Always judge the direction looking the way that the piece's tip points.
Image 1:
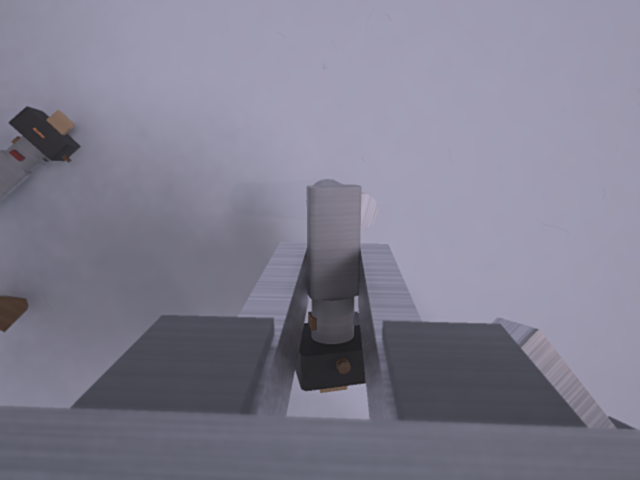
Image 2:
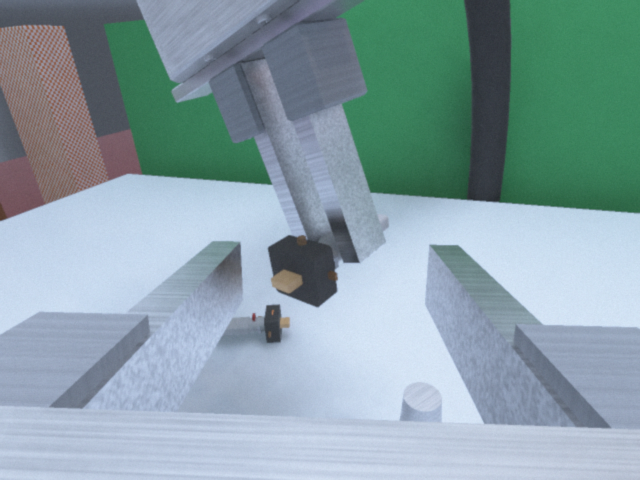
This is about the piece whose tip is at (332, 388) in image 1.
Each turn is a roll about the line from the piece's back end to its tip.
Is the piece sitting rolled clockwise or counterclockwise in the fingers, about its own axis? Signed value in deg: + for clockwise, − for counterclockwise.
-16
